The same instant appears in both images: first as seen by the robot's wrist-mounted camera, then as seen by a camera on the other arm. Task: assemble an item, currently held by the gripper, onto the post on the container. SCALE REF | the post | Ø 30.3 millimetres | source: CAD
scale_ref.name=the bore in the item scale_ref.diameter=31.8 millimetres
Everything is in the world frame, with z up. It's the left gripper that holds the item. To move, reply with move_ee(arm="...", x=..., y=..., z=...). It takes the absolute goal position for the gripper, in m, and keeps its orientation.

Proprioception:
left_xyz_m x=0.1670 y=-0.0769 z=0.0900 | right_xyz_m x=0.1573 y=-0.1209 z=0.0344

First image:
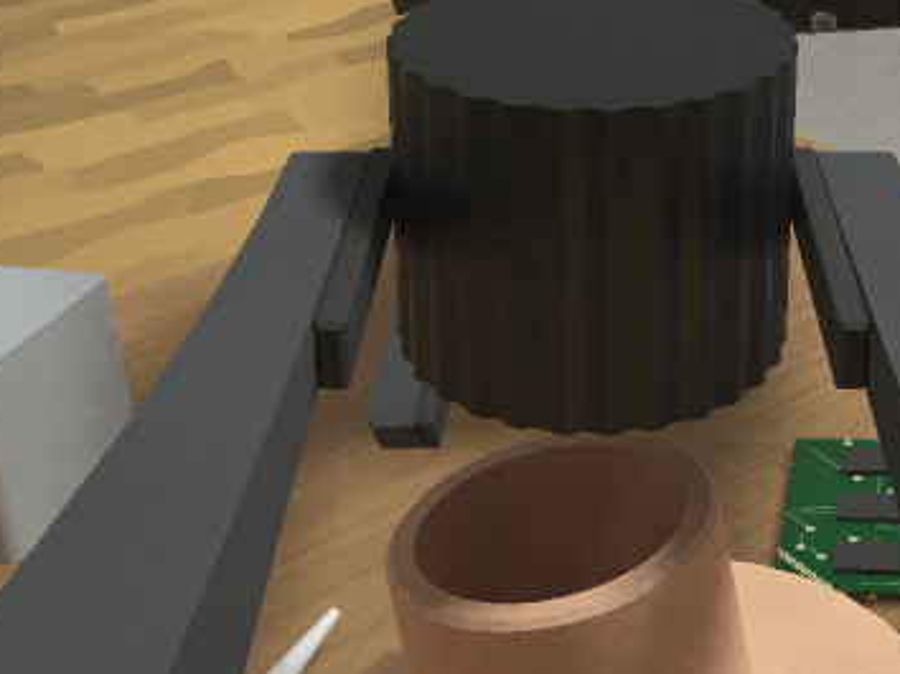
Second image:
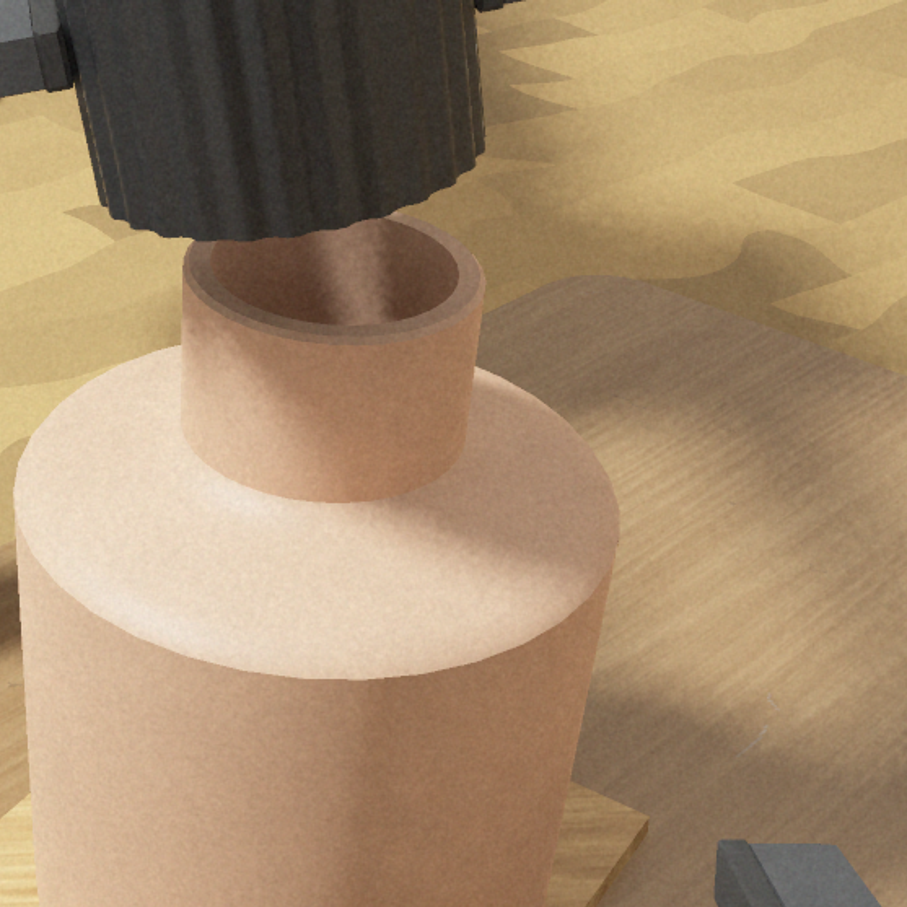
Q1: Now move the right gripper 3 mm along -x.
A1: move_ee(arm="right", x=0.1543, y=-0.1209, z=0.0344)
